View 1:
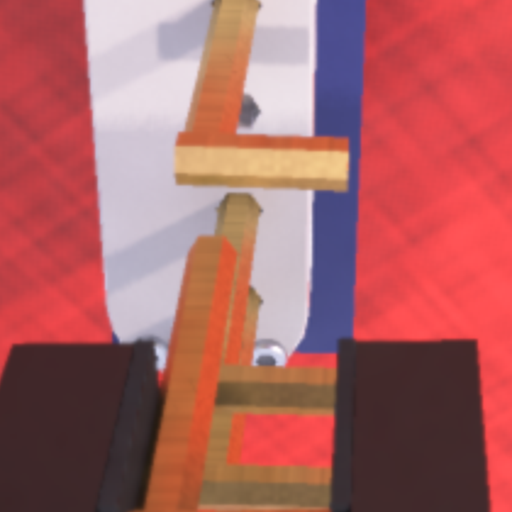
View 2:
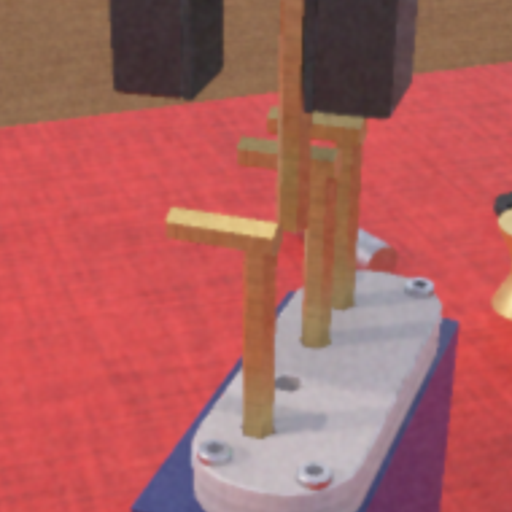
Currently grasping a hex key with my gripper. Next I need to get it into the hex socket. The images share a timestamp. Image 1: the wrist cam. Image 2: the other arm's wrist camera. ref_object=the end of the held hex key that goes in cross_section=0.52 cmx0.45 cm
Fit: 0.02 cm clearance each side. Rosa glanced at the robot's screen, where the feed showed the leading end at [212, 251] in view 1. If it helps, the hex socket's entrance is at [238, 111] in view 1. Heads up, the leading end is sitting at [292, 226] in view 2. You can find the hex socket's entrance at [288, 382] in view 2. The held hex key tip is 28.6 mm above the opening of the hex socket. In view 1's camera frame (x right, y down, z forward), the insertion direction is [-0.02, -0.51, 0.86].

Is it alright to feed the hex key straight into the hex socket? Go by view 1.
No. Twist the hex key 2.8 degrees clockwise, as seen from its back end. Then slide it straight in.
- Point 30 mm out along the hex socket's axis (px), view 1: [211, 259]
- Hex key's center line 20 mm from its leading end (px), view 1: [189, 379]
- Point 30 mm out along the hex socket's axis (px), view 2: [292, 218]
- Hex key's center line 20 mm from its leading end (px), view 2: [295, 103]
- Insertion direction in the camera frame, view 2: [0.04, 0.85, 0.53]
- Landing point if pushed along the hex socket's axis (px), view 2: [288, 382]
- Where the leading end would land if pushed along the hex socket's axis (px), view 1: [238, 111]
